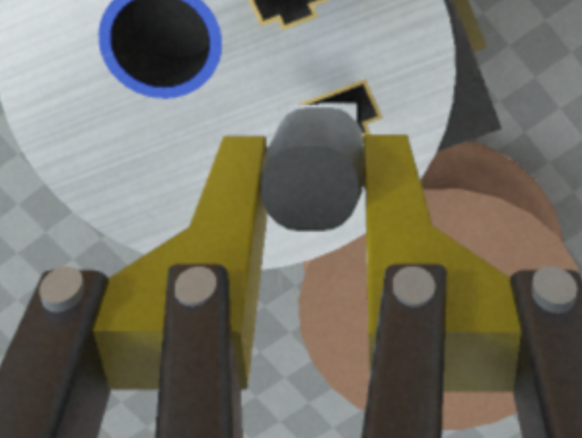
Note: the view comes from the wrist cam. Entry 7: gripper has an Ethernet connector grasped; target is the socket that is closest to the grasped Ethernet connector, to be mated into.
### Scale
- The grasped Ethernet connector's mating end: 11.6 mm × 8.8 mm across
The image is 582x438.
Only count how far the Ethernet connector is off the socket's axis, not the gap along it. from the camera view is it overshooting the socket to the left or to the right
to the left
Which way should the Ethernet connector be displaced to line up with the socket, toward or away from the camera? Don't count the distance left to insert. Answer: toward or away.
away
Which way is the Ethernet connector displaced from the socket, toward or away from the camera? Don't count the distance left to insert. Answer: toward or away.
toward
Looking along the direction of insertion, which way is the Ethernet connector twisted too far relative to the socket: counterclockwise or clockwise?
clockwise
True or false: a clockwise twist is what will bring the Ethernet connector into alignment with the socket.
False
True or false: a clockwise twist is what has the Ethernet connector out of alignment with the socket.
True
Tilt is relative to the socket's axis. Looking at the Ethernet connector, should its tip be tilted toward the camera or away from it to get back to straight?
toward
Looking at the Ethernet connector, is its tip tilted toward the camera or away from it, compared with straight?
away
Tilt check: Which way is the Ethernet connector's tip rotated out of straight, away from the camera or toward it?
The tip is rotated 17° away from the camera.
